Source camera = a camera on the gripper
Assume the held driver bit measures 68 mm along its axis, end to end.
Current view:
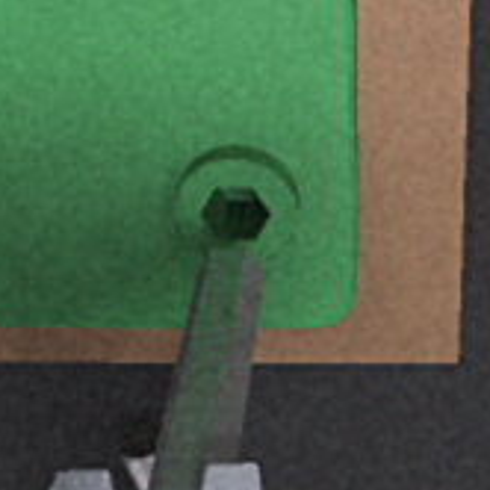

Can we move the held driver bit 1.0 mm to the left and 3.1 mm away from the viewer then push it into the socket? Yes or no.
No. That move goes the wrong way. Twist the held driver bit 3° clockwise, as seen from its rear end. Move the held driver bit 1.0 mm to the left and 3.1 mm toward the viewer. Then push it straight in.

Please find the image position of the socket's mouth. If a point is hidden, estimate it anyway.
(235, 214)

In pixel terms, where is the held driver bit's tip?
(231, 272)

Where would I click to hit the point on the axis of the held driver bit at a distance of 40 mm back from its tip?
(192, 472)

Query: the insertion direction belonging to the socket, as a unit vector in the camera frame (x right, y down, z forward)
[-0.03, -0.49, 0.87]

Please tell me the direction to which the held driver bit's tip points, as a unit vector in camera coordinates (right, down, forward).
[-0.03, -0.49, 0.87]

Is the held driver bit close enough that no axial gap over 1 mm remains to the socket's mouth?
no

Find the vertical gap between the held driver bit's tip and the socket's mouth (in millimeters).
9.7 mm

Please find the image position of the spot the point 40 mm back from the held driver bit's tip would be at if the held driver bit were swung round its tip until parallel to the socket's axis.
(192, 472)

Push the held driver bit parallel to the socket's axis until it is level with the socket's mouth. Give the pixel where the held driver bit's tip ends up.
(238, 234)

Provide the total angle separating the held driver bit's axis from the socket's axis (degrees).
0°
